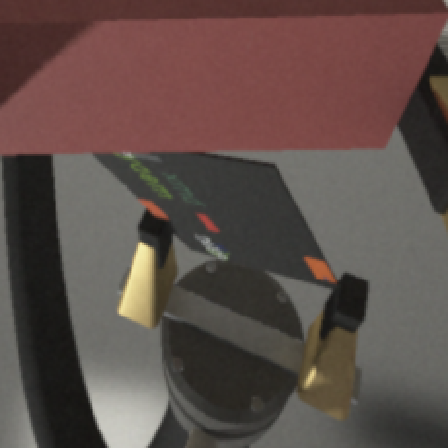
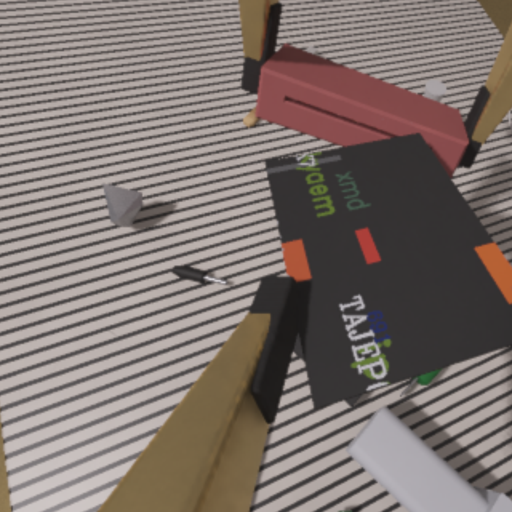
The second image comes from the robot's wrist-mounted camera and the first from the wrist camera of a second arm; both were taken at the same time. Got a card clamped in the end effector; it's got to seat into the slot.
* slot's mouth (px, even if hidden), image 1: (173, 123)
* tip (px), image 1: (160, 147)
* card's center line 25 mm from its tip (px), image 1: (198, 193)
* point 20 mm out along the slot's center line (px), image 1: (175, 172)
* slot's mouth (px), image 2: (360, 125)
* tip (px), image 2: (345, 147)
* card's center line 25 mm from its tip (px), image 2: (364, 191)
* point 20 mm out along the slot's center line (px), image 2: (355, 149)
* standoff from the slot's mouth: 14 mm
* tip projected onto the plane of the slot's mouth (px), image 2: (349, 131)
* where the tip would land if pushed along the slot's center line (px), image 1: (158, 110)

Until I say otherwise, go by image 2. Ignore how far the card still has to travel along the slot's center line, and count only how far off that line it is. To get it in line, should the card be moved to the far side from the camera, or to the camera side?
To the camera side, 3 mm.

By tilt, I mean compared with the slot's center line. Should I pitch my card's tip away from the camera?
Yes.

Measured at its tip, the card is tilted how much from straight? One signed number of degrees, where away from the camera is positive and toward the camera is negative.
-3°

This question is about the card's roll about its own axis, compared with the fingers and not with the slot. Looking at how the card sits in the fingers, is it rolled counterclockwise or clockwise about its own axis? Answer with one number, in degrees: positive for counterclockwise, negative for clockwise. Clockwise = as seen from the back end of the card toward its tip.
-3

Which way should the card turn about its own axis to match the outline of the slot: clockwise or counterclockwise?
clockwise

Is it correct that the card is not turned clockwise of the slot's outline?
Yes

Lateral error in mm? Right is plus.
-3 mm

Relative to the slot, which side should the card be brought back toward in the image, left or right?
Right

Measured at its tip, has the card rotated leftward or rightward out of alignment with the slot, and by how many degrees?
Leftward, 21°

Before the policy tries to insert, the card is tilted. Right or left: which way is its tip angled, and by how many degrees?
Left, 21 degrees
